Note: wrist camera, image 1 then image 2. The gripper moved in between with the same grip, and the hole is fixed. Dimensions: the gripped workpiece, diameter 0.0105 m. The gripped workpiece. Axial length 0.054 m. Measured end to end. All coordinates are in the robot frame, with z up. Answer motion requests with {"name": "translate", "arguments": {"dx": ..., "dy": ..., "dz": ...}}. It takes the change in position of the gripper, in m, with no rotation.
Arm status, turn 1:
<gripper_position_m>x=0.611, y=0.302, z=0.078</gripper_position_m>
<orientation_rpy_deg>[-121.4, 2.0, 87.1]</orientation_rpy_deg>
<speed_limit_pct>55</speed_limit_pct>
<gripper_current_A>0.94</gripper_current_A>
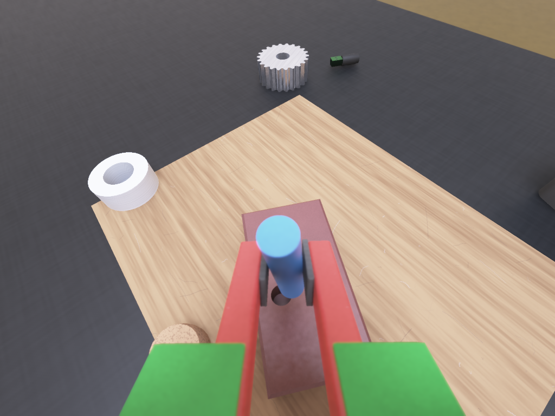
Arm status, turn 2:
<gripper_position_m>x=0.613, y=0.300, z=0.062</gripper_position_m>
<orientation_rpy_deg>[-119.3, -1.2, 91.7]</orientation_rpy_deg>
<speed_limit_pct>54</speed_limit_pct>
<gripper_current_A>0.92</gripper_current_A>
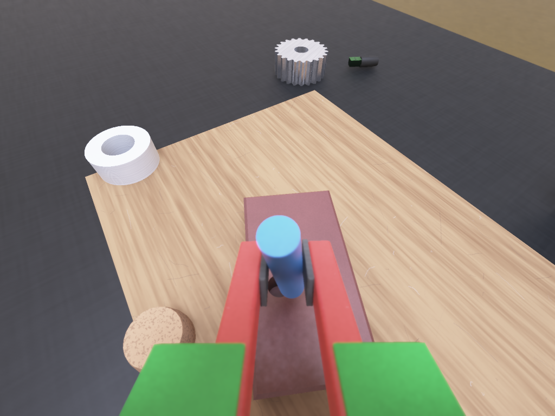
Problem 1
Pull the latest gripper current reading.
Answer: 0.92 A

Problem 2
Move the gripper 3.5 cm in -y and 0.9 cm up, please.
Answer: {"name": "translate", "arguments": {"dx": 0.000, "dy": -0.035, "dz": 0.009}}

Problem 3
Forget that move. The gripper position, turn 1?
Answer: x=0.611, y=0.302, z=0.078
